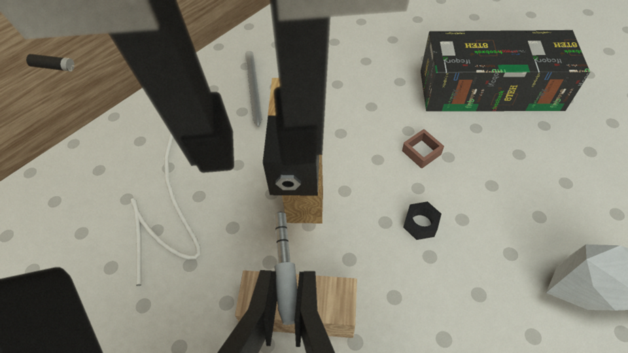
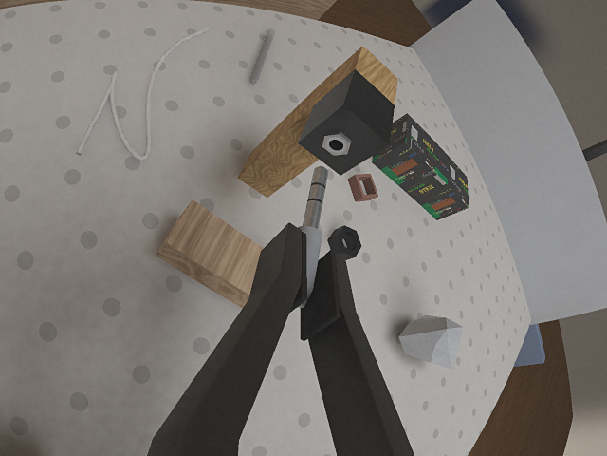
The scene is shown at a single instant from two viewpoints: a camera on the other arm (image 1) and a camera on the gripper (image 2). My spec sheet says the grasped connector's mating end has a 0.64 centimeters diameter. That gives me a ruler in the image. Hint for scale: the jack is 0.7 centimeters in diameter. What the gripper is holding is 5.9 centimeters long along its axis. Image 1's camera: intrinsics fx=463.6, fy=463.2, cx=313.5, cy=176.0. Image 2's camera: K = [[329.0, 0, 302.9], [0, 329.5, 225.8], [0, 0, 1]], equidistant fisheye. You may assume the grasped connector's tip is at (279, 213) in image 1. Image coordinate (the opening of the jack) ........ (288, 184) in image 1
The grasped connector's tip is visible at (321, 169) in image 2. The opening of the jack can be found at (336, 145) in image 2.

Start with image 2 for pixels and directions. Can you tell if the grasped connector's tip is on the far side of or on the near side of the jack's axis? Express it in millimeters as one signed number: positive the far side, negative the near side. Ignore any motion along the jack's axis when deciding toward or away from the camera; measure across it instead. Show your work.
Image 2: tip at (321, 169), jack at (336, 145)
Image 1: tip at (279, 213), jack at (288, 184)
Let g be the gap along the axis, d the offset away from image 2's camera, and s the offset to the right in image 2
s ≈ -2.9 mm
In image 2 it looks 11.9 mm out along the axis: 0.68 g + 0.73 d + 0.01 s = 11.9
In image 1 it looks -3.2 mm across the axis (right is positive): 0.56 d + 0.83 s = -3.2
Solving: g = 19.1 mm, d = -1.4 mm
So: -1.4
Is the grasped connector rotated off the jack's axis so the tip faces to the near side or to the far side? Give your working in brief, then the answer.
Tip at (321, 169)
30 mm back along its center line: (309, 232)
If it were straight, that would be at (302, 225)
The difference has a component of 5.1 px to the far side
At about 1.36 px/mm, that's 5.1 / 1.36 = 3.7 mm
Its rear end leans asin(3.7 / 30) = 7° that way, so its tip points to the near side
So: near side
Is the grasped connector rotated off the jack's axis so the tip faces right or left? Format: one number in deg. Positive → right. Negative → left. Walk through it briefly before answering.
Tip at (321, 169)
30 mm back along its center line: (309, 232)
If it were straight, that would be at (302, 225)
The difference has a component of 8.2 px right
At about 2.61 px/mm, that's 8.2 / 2.61 = 3.1 mm
Its rear end leans asin(3.1 / 30) = 6° that way, so its tip points left
So: -6
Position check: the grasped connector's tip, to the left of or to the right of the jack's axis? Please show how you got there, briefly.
Tip at (321, 169), jack at (336, 145)
Gap along the axis ≈ 19.0 mm
Pushed straight in, it lands at (330, 141)
Its miss has a component of 6.3 px left
Scale that way ≈ 2.13 px/mm
Offset = 6.3 / 2.13 = 3.0 mm
So: left
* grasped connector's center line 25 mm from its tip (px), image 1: (283, 256)
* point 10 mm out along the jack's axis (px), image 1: (286, 199)
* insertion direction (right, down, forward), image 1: [0.03, -0.84, 0.54]
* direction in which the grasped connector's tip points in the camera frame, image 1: [-0.12, -0.86, 0.49]
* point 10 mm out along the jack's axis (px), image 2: (331, 159)
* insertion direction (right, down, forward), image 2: [0.27, -0.81, 0.52]
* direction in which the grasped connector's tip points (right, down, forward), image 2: [0.18, -0.89, 0.41]
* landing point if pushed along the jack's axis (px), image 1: (282, 184)
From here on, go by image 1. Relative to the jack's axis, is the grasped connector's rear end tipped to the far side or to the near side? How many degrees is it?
2° to the far side
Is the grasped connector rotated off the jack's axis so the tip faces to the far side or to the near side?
near side
